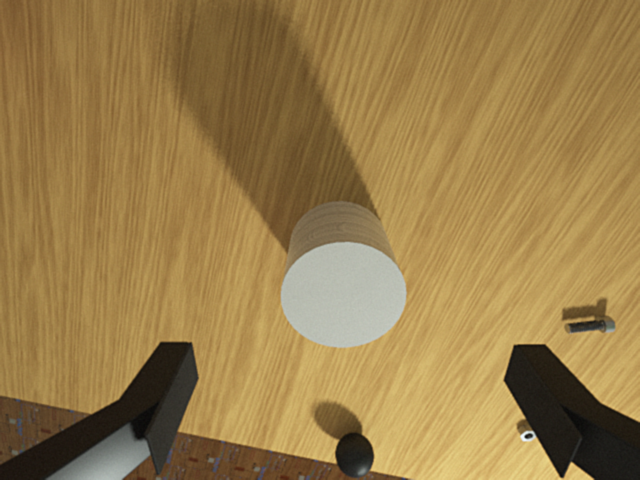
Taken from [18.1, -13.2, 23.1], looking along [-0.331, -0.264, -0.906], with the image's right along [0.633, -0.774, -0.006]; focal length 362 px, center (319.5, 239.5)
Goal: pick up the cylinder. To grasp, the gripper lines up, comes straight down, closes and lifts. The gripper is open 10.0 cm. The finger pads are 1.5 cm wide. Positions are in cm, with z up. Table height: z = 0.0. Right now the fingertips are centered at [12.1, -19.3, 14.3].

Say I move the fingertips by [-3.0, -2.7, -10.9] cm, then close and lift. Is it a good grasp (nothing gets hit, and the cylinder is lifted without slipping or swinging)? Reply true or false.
true

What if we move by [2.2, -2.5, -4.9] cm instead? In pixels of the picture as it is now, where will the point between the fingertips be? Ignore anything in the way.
[419, 278]

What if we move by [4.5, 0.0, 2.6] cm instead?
[501, 323]

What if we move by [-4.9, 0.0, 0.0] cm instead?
[263, 440]

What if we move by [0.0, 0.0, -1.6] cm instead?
[348, 329]

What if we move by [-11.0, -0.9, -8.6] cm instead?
[239, 371]

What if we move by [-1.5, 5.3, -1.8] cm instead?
[203, 272]

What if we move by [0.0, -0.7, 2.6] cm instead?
[379, 447]
